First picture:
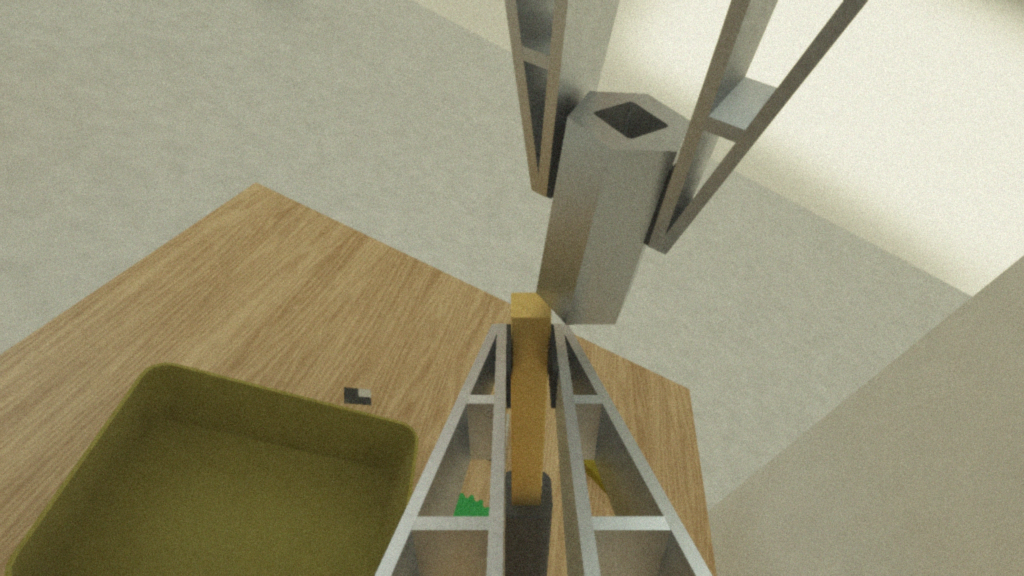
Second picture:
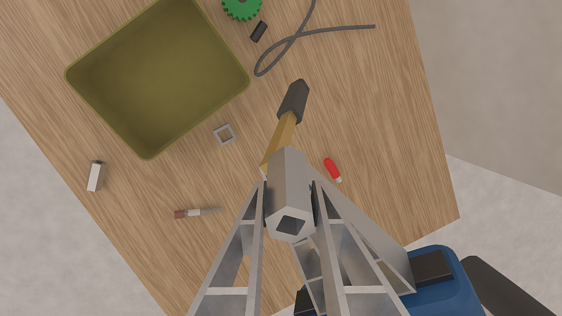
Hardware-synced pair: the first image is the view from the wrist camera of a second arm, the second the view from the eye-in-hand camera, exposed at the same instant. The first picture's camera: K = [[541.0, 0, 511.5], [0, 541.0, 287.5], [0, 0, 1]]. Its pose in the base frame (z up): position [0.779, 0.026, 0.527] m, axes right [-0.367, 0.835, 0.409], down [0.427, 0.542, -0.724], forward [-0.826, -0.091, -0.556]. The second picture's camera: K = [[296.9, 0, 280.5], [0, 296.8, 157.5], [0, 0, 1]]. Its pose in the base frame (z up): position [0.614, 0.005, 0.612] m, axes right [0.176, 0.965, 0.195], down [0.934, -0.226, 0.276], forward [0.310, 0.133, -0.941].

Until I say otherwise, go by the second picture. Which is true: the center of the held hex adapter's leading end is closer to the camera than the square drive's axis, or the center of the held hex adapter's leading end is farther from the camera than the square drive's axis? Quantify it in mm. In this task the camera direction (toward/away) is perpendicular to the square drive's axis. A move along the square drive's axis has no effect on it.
closer, 9.5 mm
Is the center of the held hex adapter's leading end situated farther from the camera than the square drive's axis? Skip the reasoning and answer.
no
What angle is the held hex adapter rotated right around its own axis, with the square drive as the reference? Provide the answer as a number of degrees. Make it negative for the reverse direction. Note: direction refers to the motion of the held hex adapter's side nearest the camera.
-35
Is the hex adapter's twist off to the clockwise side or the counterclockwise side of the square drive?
counterclockwise
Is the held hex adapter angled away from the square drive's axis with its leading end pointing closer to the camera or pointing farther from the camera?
closer
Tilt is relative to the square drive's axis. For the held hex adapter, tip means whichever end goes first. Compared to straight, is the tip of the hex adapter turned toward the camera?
Yes
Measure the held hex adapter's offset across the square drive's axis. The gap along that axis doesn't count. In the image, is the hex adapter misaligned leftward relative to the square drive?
No
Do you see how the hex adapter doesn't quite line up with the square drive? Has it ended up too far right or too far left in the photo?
It's ended up too far right.
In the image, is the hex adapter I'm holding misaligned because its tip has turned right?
No
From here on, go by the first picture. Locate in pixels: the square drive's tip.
[530, 304]
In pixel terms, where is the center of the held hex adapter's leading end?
[583, 293]
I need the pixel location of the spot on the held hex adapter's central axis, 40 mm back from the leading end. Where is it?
[623, 145]
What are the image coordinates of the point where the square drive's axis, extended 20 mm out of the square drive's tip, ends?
[532, 233]
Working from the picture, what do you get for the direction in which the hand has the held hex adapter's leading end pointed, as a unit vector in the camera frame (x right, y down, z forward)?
[-0.09, 0.68, 0.72]
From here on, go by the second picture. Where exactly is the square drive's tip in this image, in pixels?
[270, 169]
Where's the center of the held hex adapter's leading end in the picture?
[287, 162]
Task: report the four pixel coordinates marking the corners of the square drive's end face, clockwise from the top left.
[259, 166], [272, 159], [282, 172], [268, 178]
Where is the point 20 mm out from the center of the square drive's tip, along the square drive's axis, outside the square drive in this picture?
[263, 189]
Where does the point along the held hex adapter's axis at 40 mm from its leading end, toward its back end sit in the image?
[290, 216]
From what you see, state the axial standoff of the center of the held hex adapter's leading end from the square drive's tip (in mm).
3.1 mm
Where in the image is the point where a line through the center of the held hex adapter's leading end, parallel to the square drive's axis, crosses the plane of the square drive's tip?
[288, 159]
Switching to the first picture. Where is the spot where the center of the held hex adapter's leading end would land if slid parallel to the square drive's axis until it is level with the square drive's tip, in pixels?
[581, 303]
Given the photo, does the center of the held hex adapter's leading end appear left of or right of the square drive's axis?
right
